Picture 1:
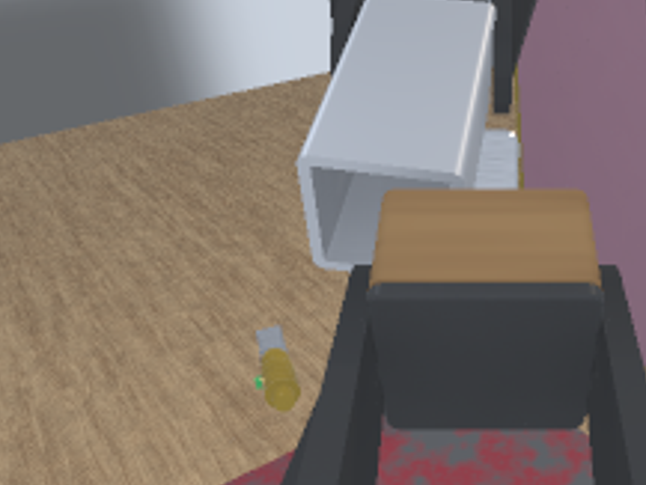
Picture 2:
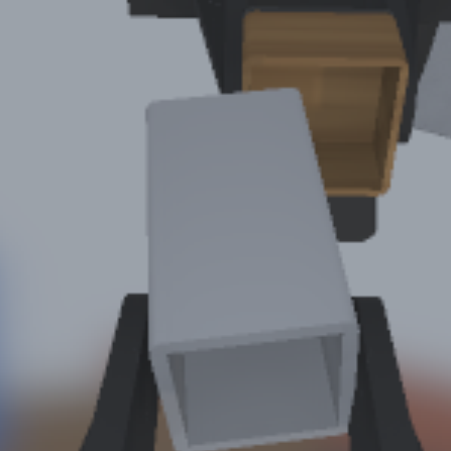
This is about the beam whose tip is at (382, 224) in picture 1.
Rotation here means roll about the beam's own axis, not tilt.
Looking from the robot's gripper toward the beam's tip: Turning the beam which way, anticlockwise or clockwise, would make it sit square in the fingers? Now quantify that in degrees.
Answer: 4° clockwise

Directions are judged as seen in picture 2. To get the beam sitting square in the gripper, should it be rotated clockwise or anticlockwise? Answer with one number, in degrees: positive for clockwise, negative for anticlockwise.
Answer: 4
